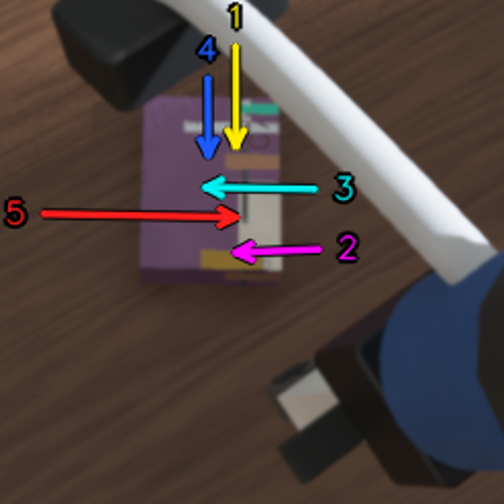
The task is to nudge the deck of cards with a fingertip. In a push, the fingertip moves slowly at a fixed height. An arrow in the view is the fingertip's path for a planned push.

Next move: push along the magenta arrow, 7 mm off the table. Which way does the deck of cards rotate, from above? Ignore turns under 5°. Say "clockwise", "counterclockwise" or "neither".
clockwise
